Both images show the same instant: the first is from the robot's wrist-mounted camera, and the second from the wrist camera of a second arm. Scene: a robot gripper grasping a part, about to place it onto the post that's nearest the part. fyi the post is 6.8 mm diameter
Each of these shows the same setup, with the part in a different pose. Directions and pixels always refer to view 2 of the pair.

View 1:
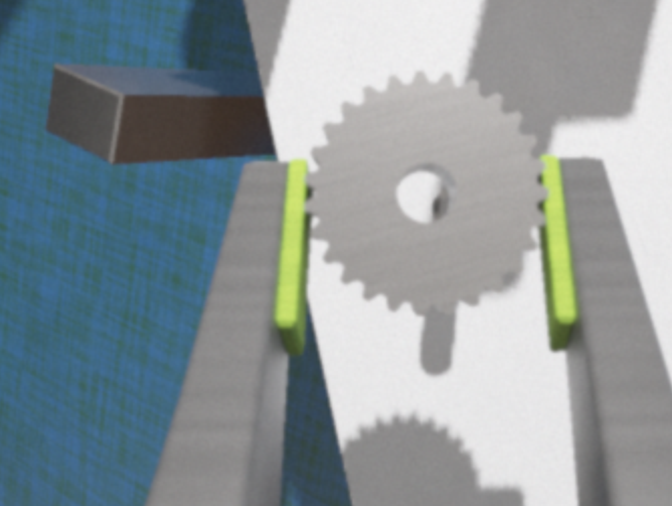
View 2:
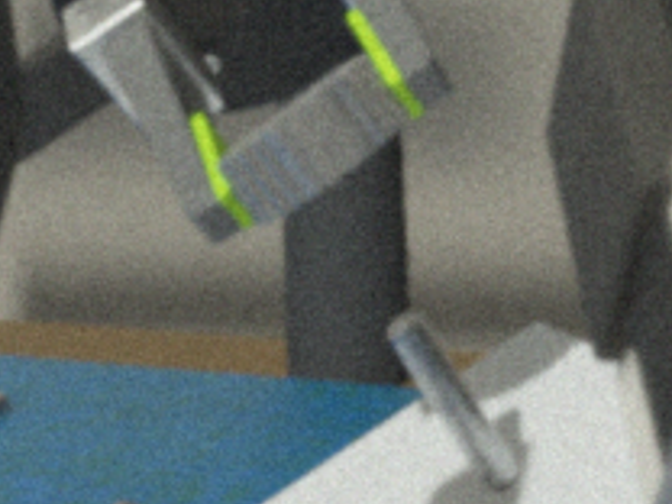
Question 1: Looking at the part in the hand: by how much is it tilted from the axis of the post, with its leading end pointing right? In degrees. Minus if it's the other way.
4
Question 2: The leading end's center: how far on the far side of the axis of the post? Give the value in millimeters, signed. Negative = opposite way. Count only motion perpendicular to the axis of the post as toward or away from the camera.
-0.9
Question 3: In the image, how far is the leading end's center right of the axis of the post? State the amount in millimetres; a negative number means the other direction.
4.1

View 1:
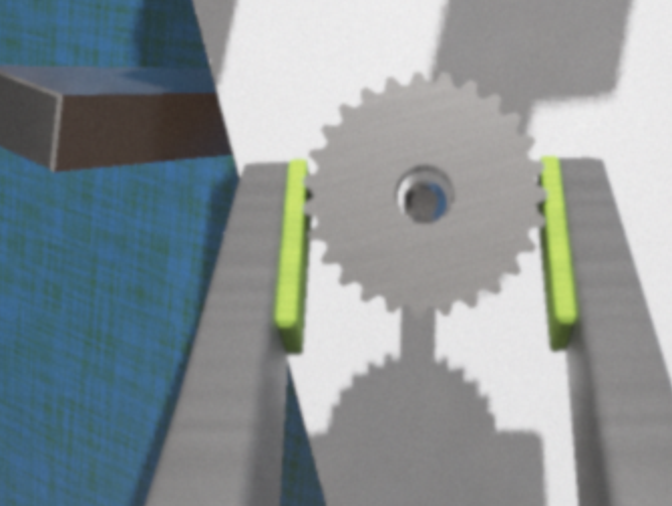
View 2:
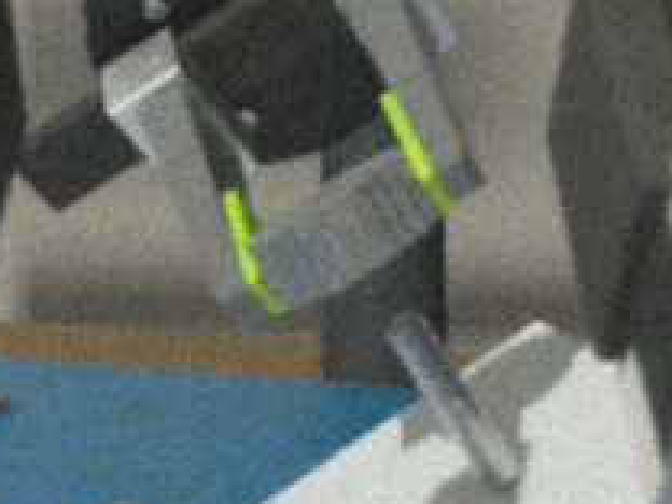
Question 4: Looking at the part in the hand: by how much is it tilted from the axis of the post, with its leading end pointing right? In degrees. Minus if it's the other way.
0
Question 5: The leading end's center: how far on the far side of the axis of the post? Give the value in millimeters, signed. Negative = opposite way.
0.0
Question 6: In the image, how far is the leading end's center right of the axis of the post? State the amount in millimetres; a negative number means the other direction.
0.0

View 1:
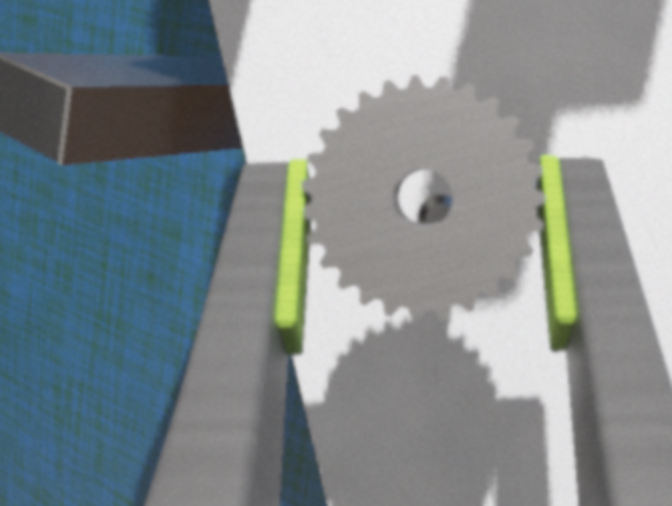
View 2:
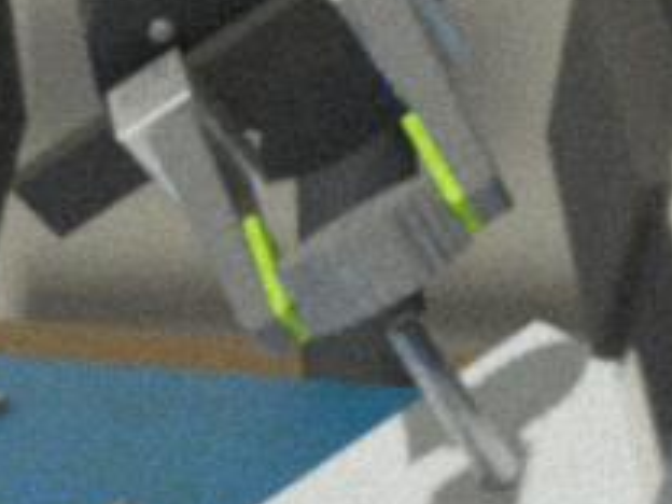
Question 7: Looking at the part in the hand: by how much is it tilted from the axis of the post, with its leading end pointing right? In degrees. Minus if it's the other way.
-1
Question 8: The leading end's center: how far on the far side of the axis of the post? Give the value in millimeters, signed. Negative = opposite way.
-3.0
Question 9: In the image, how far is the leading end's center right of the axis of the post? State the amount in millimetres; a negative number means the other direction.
1.6

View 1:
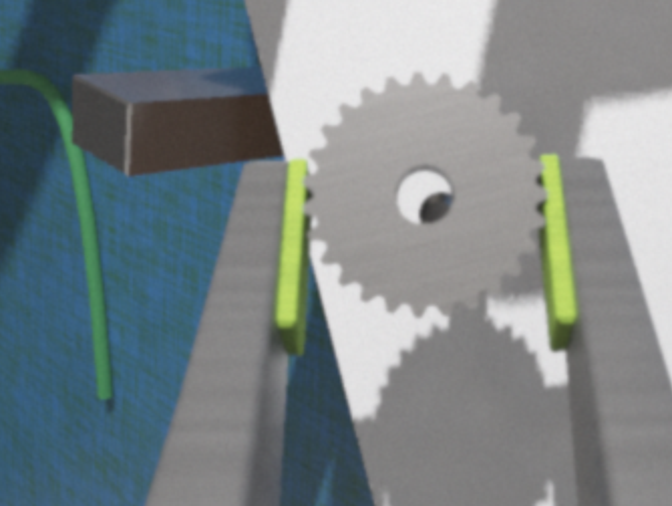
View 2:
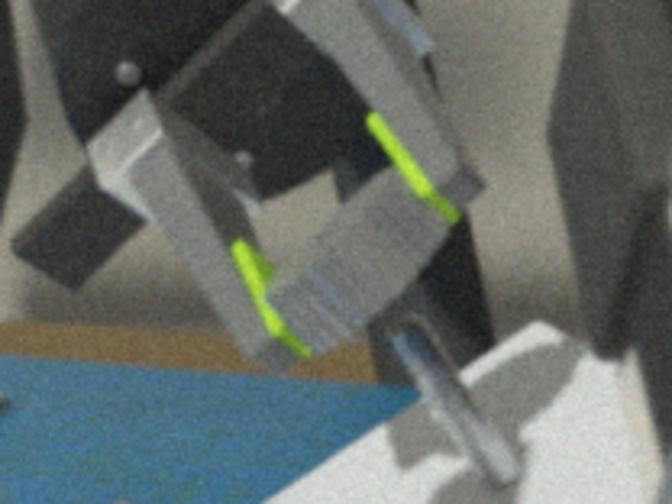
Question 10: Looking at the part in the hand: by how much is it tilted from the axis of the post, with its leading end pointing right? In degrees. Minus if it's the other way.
12
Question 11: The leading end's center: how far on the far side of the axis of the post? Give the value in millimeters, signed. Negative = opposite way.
-2.4
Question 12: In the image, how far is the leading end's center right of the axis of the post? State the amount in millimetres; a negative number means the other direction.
0.3

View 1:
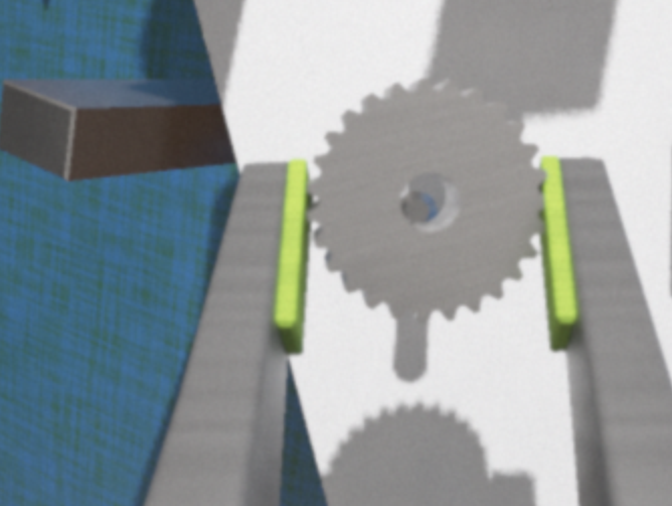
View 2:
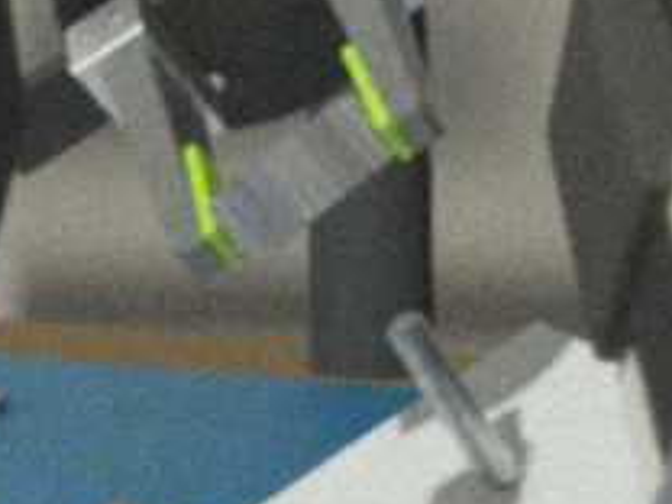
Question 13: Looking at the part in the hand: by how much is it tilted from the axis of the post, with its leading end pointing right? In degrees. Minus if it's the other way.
6
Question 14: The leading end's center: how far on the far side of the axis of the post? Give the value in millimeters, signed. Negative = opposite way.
-1.4
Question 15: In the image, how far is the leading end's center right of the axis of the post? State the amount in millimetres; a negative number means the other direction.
-0.7

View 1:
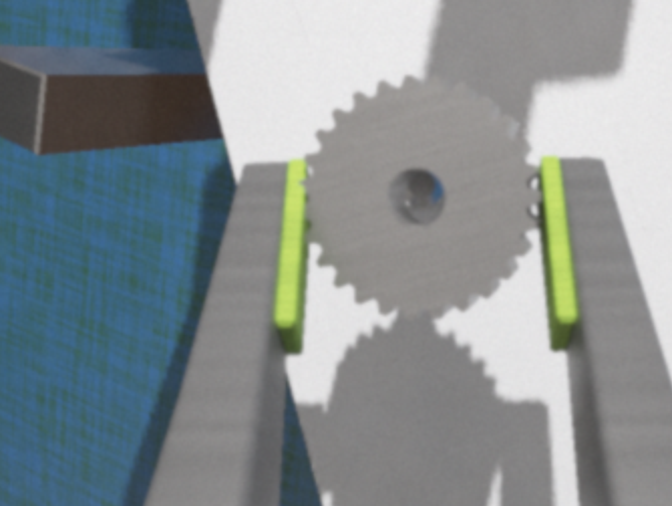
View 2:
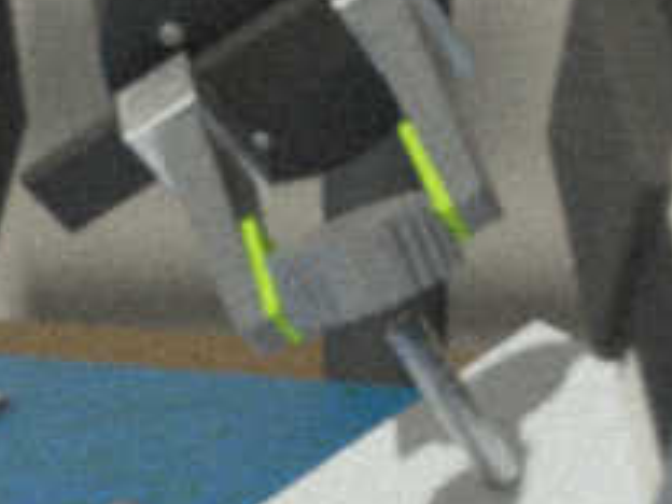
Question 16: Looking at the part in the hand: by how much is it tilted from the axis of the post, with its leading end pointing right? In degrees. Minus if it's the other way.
-10
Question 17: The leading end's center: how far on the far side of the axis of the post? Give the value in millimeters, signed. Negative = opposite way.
2.3
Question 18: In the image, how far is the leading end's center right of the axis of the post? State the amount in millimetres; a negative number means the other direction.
-1.0
